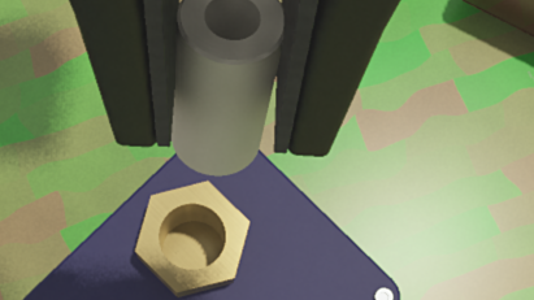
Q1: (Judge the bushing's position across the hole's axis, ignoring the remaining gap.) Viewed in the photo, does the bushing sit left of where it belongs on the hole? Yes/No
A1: No

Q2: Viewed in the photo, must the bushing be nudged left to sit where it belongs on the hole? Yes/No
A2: Yes

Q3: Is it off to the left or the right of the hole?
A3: right

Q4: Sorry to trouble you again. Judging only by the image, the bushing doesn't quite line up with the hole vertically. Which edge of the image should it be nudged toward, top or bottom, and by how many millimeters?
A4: Top, 1.0 mm

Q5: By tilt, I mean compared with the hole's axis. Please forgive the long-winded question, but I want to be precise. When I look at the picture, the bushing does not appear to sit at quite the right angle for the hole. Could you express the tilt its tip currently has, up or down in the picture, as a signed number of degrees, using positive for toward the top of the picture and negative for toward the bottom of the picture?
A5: -14°

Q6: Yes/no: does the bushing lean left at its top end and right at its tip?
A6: no

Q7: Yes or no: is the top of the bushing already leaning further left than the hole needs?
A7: no

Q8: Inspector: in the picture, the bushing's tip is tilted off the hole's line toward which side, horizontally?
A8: Left
